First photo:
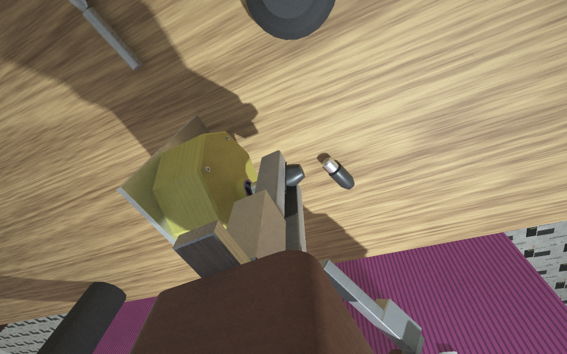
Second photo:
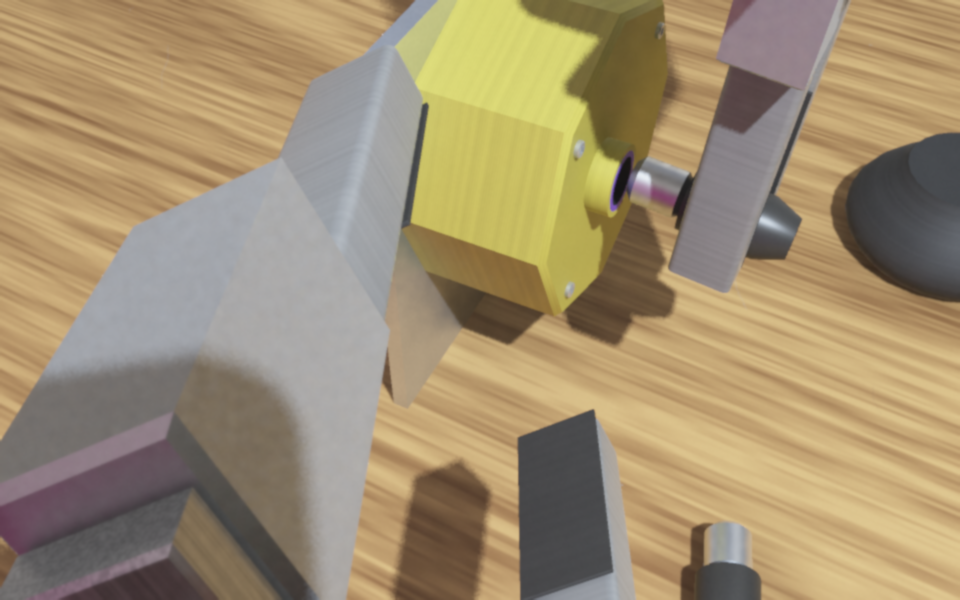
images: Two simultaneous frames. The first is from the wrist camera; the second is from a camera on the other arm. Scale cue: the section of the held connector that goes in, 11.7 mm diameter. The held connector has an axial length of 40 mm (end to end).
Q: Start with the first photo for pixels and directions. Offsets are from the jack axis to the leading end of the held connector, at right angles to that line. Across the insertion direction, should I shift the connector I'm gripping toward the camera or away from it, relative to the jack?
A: I should shift it away from the camera.

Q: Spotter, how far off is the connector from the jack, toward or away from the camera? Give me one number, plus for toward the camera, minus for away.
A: +2.3 mm

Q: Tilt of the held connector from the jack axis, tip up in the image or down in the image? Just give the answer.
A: Down

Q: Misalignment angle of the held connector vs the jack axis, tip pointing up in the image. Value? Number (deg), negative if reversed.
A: -2

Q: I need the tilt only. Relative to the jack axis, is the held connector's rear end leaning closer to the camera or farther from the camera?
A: Farther
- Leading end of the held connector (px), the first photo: (252, 191)
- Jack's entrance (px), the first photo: (249, 189)
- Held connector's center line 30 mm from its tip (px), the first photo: (289, 176)
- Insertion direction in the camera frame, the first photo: [-0.89, 0.32, 0.32]
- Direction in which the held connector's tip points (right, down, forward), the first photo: [-0.90, 0.37, 0.24]
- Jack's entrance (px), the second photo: (621, 181)
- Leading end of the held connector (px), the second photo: (633, 176)
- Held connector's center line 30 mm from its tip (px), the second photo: (752, 223)
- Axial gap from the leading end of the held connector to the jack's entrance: 2.9 mm
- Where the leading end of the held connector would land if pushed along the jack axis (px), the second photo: (621, 173)
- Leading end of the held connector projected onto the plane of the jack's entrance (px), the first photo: (249, 192)

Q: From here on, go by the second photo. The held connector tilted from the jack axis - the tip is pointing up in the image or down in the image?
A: Up

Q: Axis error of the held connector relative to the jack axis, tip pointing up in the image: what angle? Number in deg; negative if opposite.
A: 4
